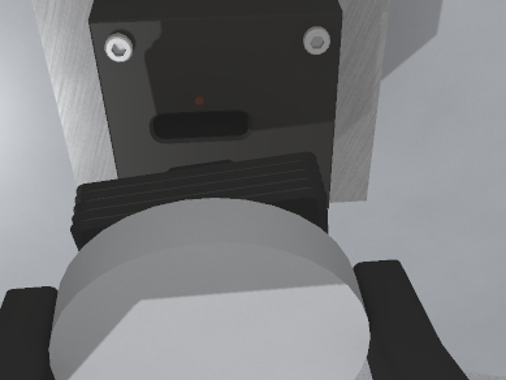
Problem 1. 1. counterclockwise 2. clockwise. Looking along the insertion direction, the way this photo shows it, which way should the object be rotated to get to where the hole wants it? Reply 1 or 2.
2

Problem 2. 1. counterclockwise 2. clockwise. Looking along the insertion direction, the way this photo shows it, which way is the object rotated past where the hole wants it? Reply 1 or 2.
1

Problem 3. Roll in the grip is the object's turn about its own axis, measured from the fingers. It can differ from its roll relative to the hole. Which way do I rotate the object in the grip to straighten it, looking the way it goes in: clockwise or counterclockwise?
clockwise

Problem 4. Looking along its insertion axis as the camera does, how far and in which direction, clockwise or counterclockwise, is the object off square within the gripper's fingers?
It's 5.5° counterclockwise off square in the fingers.

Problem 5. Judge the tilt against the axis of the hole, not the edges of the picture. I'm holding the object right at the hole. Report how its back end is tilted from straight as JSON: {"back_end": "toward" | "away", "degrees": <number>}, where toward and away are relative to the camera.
{"back_end": "away", "degrees": 1.7}

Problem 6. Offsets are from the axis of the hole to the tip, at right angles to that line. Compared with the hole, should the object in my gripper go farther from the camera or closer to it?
It should go closer to the camera.

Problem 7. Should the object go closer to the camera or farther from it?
Closer
